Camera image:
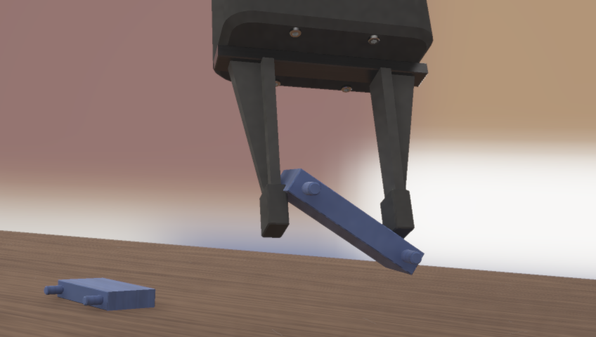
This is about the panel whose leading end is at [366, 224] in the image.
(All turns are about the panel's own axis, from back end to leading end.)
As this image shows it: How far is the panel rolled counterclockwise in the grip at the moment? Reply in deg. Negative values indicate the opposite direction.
-31
